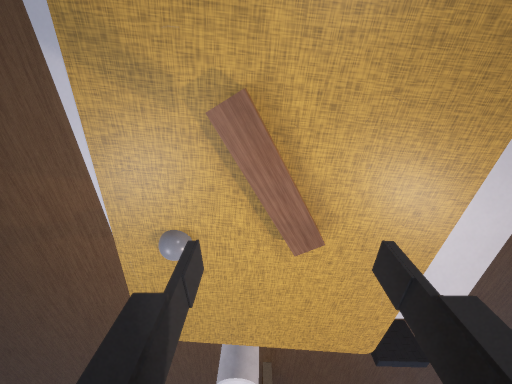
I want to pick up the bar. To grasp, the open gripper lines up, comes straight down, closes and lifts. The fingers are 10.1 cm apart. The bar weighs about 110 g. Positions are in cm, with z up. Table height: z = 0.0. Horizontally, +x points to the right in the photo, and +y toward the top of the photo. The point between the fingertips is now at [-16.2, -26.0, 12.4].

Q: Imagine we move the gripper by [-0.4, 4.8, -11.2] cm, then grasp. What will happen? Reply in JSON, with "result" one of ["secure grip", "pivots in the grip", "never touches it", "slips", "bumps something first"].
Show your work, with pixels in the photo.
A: Open fingertips: [221, 132] and [326, 131]
Their height above the table: 1.2 cm
Way in: a finger hits the bar at [218, 133].
Answer: {"result": "bumps something first"}
